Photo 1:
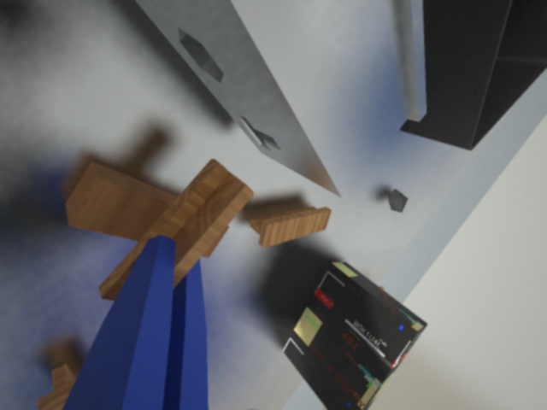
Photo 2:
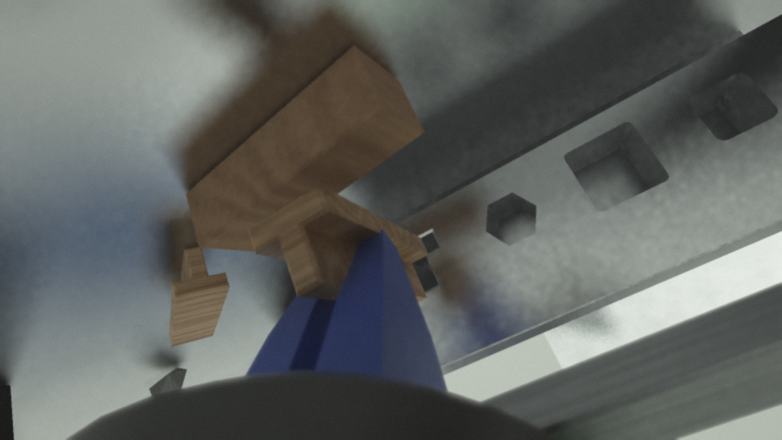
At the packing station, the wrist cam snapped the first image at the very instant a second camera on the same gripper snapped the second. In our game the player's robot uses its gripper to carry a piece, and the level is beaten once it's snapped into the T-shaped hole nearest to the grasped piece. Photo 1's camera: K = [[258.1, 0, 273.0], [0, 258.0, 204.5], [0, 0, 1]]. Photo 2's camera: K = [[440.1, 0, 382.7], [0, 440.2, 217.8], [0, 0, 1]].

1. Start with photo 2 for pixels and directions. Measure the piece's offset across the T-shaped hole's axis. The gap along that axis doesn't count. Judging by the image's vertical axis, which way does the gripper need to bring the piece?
Up

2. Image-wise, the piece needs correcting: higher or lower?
Higher

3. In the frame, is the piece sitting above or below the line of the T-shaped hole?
Below

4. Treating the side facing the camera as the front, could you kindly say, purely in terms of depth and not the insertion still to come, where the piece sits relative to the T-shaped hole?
In front of it

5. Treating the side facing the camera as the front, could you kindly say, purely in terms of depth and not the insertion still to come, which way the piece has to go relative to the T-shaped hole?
Toward the back

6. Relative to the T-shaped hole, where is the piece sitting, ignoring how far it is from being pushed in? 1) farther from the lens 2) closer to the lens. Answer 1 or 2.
2
